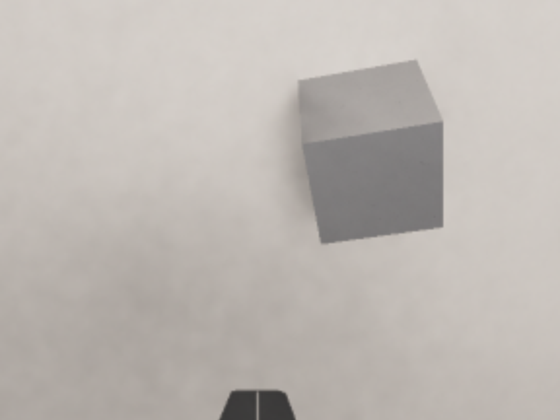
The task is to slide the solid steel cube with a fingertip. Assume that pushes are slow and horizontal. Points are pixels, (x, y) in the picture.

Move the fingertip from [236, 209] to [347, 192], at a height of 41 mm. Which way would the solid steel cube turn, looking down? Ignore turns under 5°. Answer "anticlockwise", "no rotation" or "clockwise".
anticlockwise
